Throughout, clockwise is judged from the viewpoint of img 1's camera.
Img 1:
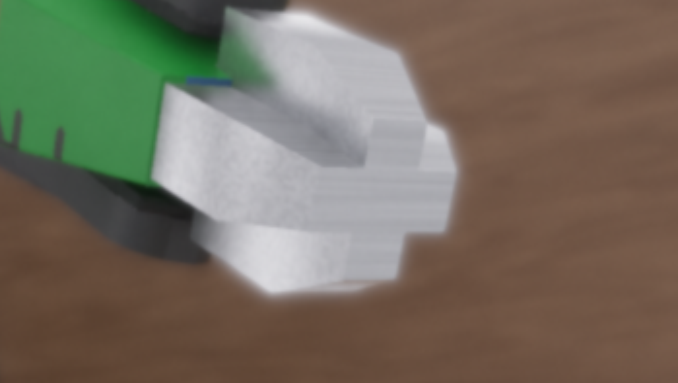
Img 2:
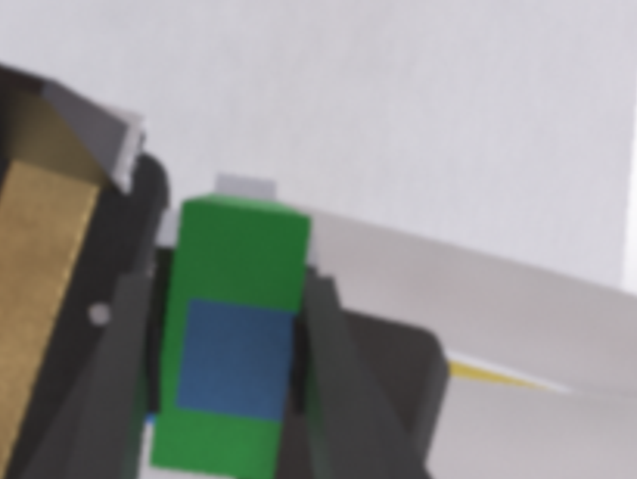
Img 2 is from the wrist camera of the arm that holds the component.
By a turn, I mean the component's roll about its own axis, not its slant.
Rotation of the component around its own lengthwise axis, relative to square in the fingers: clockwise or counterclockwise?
Counterclockwise
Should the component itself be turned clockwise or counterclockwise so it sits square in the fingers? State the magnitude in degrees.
7° clockwise
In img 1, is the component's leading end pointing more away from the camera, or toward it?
Toward
